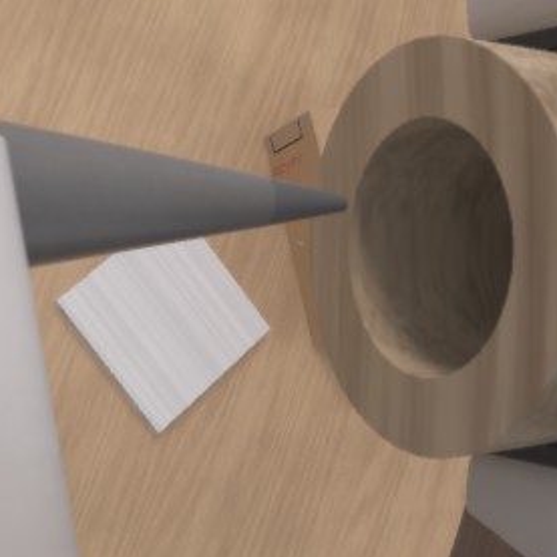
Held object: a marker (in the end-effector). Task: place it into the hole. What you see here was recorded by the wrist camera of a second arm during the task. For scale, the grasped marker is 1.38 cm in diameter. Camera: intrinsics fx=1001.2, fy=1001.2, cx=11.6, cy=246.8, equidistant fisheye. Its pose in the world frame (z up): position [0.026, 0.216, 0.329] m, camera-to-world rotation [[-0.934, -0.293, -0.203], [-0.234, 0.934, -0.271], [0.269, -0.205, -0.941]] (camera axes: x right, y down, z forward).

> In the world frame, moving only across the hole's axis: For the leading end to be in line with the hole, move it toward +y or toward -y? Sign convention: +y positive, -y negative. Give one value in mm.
5

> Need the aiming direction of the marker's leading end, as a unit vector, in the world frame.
[-0.95, -0.30, -0.01]

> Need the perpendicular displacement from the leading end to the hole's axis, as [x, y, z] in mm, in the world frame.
[-1.7, 5.0, 7.2]

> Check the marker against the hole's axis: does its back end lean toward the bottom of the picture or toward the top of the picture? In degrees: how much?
0 deg

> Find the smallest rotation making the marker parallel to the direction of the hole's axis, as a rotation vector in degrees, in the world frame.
[0, 0, 0]

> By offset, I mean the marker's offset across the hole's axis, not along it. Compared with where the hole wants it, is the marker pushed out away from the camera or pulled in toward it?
Pushed out

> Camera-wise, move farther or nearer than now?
Nearer
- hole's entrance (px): (423, 247)
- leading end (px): (343, 203)
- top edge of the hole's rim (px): (423, 117)
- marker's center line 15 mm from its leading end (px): (185, 200)
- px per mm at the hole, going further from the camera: 8.0
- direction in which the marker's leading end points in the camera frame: [0.96, 0.00, 0.28]
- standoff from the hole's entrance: 2 mm
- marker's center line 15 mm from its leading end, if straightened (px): (186, 199)
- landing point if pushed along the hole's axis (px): (362, 204)
